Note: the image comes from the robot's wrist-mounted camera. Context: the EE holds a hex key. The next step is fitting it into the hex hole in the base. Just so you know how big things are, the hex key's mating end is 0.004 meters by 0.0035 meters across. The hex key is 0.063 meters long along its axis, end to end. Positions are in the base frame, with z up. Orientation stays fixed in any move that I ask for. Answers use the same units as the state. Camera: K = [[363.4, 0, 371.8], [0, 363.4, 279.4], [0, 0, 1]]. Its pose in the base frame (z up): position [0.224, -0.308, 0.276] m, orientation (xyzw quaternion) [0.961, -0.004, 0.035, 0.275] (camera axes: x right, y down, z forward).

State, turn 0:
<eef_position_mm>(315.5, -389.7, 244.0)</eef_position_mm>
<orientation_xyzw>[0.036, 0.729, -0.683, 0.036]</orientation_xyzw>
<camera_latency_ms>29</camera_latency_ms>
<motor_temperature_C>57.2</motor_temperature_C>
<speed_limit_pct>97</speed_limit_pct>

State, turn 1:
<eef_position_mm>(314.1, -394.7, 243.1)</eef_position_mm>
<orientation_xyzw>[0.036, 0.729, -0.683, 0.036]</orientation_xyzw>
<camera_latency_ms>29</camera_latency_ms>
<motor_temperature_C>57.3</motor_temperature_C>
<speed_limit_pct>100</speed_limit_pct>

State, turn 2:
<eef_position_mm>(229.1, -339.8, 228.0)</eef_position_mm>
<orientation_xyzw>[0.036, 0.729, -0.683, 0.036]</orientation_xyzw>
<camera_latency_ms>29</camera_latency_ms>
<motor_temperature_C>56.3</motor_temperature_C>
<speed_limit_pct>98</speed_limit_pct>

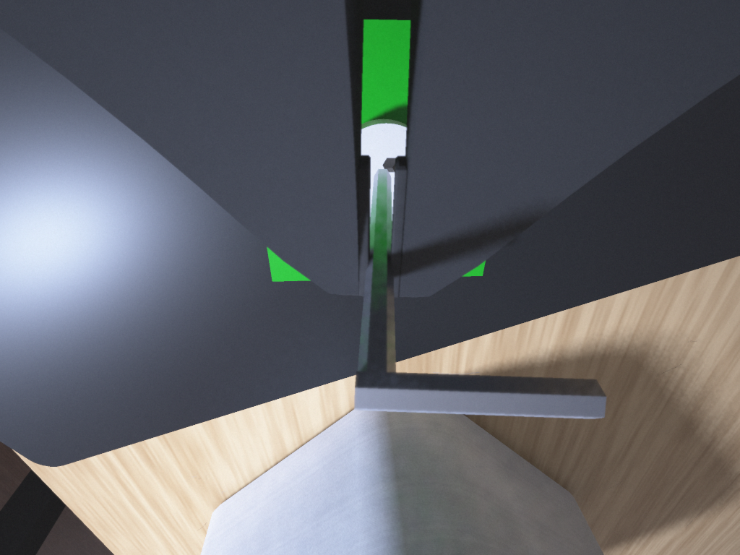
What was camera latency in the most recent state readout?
29 ms
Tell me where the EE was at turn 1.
(314.1, -394.7, 243.1)
